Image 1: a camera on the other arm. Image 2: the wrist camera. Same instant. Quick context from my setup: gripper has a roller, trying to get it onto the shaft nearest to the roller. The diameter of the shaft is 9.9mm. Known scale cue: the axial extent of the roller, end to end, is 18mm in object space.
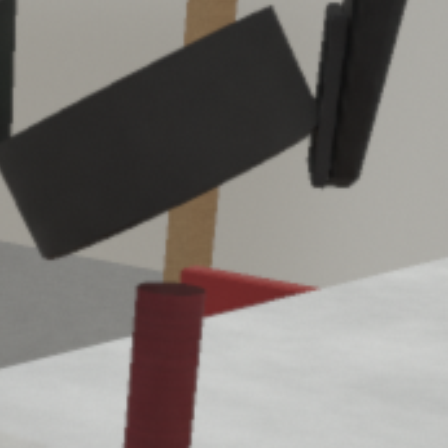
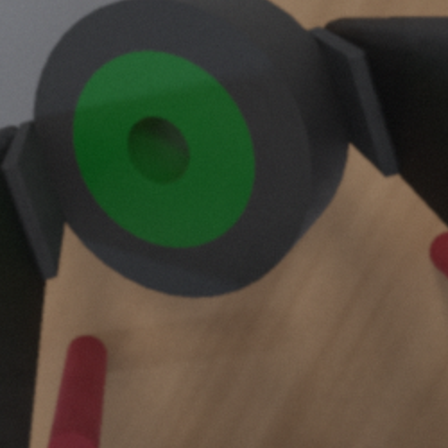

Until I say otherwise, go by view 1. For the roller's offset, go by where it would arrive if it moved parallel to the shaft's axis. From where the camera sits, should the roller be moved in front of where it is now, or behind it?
in front
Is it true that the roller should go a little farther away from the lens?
No
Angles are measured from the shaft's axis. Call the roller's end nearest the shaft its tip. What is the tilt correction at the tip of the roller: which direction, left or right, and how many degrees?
Left, 30°
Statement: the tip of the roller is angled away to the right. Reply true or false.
true
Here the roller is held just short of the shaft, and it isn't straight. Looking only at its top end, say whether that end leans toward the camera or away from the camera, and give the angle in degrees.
Away from the camera, 3°
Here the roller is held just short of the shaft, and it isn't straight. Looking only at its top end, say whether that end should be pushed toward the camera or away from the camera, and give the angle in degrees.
Toward the camera, 3°
